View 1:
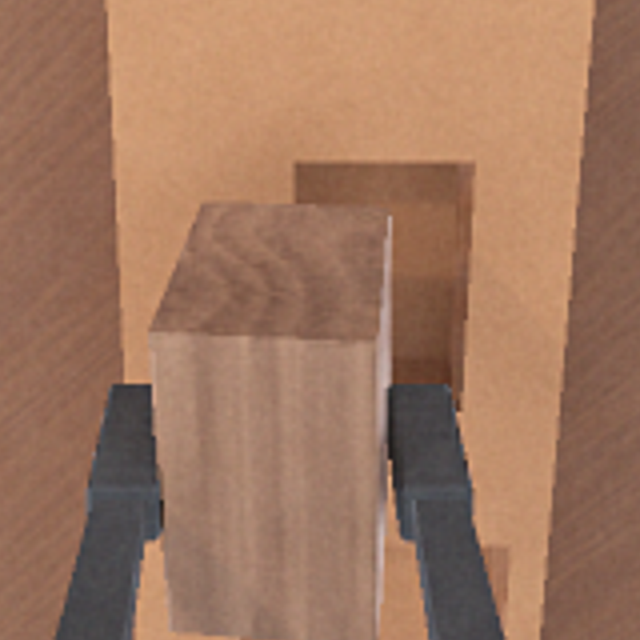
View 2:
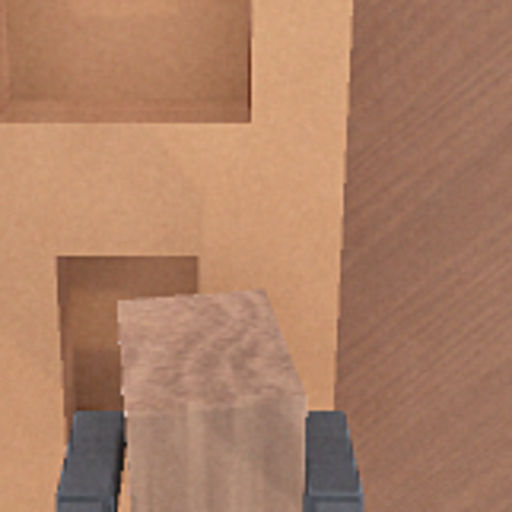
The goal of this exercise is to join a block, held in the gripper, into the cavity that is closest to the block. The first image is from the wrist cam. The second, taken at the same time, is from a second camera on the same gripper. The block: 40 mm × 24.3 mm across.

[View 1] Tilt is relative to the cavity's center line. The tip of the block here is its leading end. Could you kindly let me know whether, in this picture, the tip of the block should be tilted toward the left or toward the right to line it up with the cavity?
The tip should be tilted toward the left.

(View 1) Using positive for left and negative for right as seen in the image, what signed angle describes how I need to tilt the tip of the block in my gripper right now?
7°

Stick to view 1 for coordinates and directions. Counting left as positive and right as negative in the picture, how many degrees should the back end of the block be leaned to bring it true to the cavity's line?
-7°

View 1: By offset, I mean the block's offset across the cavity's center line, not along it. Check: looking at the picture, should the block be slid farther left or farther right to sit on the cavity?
Farther right

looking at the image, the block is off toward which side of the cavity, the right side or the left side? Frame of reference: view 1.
the left side

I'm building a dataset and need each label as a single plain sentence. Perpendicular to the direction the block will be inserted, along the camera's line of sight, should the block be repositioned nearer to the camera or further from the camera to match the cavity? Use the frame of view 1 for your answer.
It should be repositioned further from the camera.
